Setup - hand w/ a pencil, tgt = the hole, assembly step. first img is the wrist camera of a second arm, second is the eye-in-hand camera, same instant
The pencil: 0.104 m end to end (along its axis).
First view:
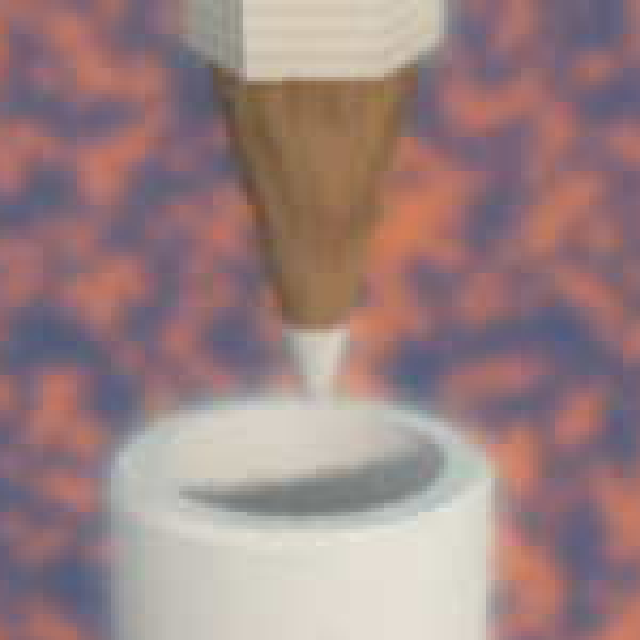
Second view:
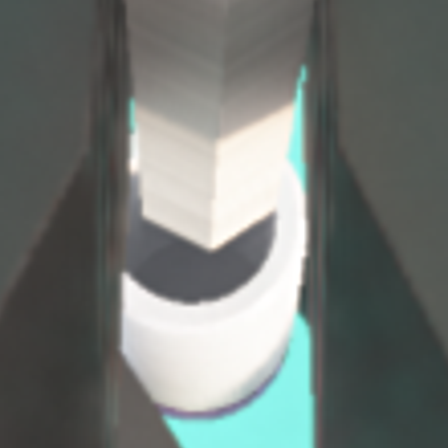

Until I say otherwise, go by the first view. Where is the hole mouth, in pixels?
[299, 459]

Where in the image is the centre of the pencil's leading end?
[317, 401]

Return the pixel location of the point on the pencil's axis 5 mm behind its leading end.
[315, 234]

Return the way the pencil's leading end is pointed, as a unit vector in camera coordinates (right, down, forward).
[0.01, 0.81, 0.58]

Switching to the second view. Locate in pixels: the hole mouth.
[192, 219]

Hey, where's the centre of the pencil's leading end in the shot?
[205, 212]

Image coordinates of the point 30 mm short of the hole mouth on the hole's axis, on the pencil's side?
[184, 58]

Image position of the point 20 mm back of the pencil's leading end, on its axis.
[209, 131]

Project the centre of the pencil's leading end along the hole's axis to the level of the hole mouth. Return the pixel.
[205, 220]

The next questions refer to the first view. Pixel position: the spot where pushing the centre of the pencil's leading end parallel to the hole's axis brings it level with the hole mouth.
[317, 464]

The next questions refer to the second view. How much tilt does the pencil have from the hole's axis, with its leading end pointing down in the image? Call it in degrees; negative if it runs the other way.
-2.7

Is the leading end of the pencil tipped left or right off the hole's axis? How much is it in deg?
0.8° left

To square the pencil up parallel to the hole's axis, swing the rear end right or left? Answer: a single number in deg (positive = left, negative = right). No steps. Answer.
0.8

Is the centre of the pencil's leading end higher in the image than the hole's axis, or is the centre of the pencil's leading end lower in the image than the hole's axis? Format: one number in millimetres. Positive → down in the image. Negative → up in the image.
0.0
